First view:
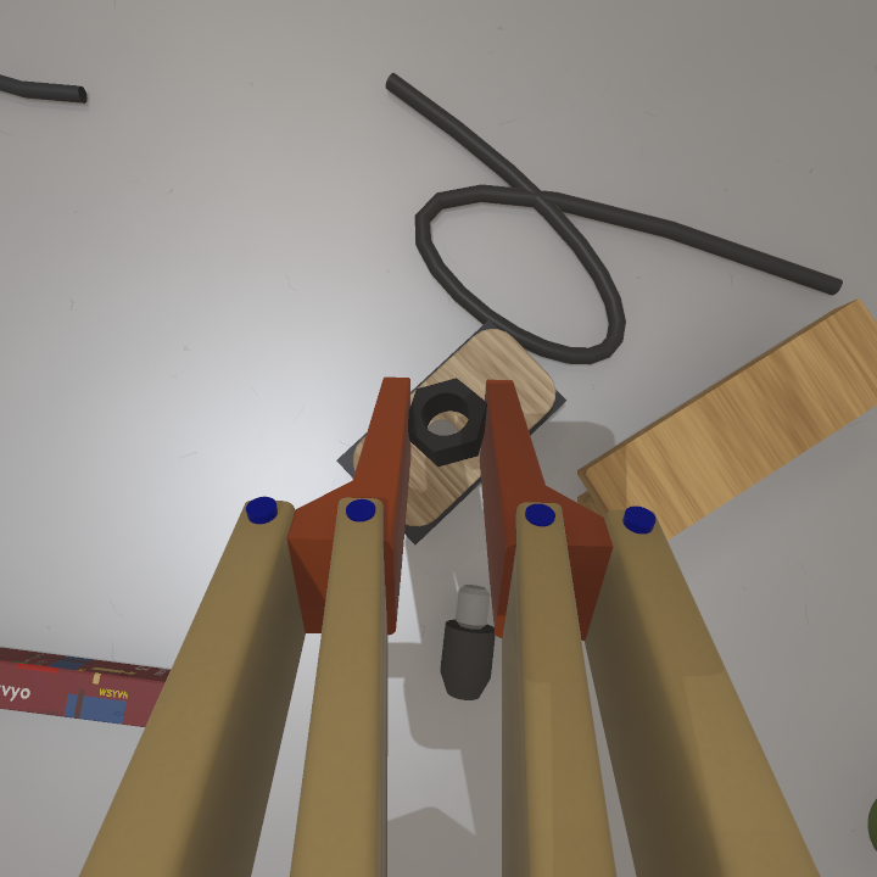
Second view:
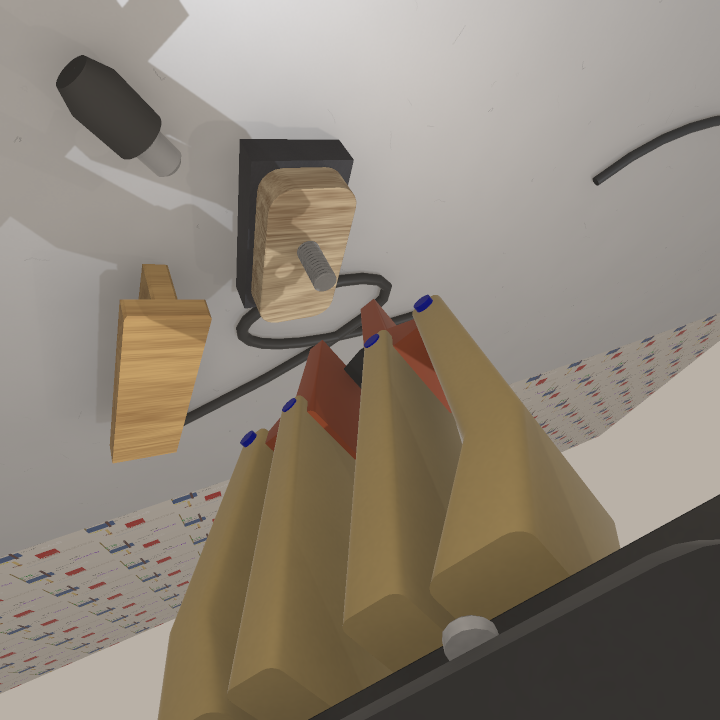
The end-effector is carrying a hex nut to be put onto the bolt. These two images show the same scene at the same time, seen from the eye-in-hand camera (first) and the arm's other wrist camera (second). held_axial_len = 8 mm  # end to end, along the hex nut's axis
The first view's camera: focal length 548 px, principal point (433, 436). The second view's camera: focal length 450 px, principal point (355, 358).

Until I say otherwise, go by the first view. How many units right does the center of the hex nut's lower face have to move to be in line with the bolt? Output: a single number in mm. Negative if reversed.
0
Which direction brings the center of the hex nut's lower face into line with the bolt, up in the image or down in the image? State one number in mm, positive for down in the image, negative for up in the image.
-3
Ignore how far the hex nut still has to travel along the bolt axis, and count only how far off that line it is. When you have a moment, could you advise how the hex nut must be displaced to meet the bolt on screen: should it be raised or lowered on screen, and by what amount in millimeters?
Raised, 3 mm
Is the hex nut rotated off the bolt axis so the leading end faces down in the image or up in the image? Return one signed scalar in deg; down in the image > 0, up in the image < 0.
+20
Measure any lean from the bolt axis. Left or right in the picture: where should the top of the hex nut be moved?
Right
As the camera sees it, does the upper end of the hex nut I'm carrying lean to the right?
No
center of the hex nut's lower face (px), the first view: (449, 431)
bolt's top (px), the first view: (441, 435)
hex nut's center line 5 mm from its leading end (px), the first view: (447, 421)
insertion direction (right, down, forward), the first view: [-0.03, 0.09, 1.00]
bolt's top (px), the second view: (325, 282)
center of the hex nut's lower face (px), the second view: (362, 355)
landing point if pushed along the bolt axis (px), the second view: (321, 280)
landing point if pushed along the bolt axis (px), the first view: (442, 444)
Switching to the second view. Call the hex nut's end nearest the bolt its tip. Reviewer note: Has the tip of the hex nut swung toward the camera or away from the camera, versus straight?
The tip has swung 17° toward the camera.
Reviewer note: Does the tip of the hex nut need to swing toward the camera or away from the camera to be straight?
The tip needs to swing 17° away from the camera.
